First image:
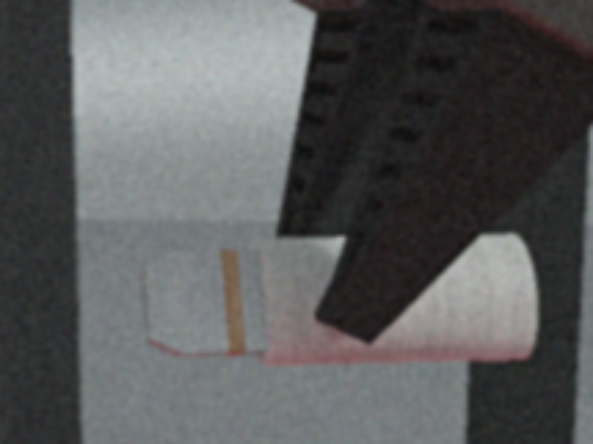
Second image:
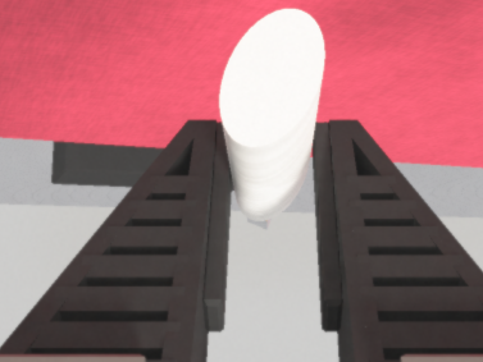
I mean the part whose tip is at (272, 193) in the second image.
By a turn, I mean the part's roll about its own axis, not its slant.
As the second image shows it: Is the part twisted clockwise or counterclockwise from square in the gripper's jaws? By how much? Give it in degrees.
clockwise, 22 degrees
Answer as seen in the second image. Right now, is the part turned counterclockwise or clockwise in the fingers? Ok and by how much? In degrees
clockwise, 22 degrees
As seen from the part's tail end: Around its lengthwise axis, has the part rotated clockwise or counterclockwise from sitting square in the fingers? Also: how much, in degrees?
clockwise, 22 degrees
